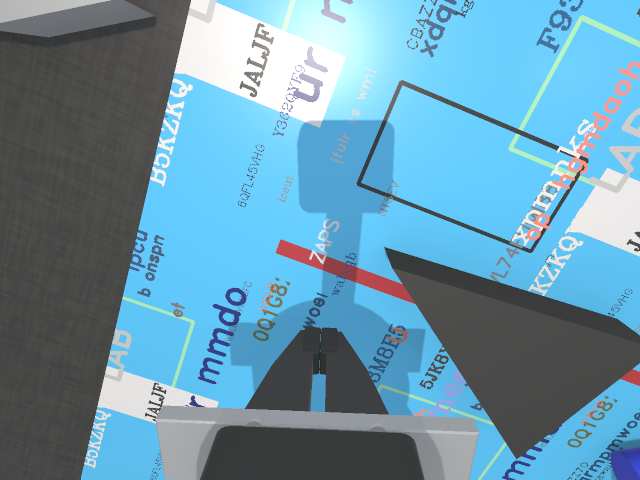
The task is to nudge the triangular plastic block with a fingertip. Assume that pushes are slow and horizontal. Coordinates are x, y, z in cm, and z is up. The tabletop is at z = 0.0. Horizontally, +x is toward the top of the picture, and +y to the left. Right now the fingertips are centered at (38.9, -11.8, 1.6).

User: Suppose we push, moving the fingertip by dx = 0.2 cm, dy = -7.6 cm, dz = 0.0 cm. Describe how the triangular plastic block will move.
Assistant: It slides, and turns clockwise by about 25° (seen from above).

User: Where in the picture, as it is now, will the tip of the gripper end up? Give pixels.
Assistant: (497, 336)

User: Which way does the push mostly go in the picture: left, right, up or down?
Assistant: right

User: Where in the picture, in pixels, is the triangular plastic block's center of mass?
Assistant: (511, 348)

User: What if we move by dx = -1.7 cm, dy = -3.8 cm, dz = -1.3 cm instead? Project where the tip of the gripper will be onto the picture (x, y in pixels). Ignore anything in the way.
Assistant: (401, 352)
